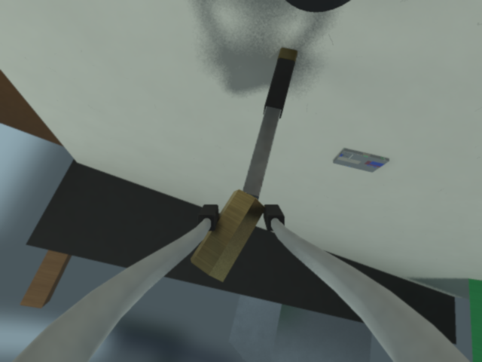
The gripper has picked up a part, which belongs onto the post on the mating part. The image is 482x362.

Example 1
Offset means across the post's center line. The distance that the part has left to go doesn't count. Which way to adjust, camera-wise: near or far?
Far.

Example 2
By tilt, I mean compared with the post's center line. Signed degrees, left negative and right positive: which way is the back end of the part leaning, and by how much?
-16°
